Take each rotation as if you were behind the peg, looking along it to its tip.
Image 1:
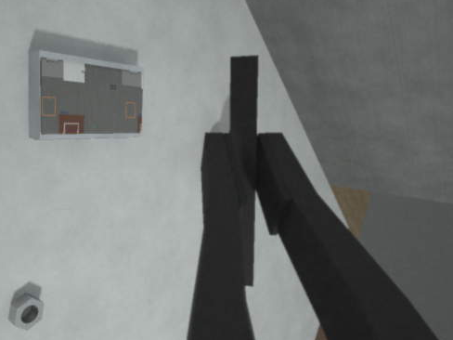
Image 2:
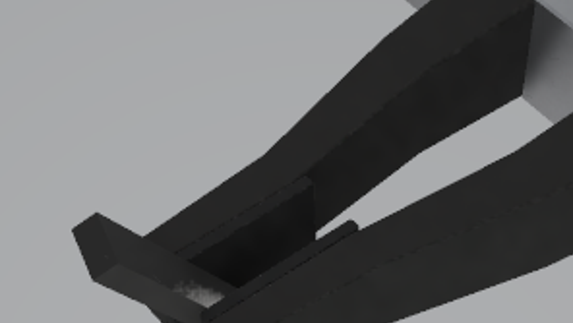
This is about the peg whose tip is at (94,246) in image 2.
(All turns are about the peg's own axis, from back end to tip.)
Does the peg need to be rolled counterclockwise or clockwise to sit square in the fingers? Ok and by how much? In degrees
18° clockwise

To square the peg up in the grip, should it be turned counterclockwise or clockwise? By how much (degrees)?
18° clockwise
